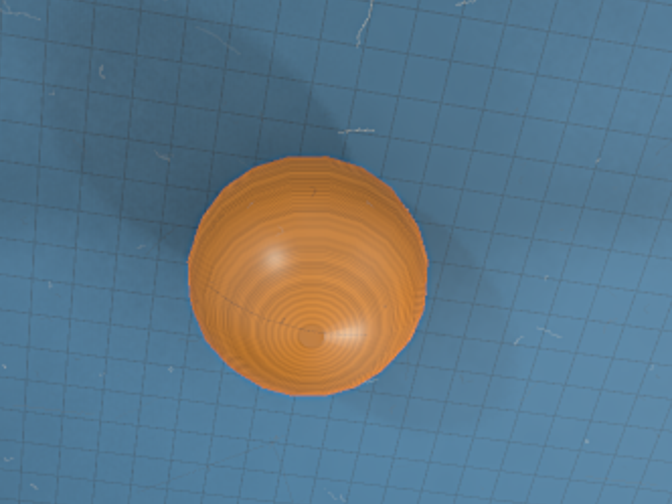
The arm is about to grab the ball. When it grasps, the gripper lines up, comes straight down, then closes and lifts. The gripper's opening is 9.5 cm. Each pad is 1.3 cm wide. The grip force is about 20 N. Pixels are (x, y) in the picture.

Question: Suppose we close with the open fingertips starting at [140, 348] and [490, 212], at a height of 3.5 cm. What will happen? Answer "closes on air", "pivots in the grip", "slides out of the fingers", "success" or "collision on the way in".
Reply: success
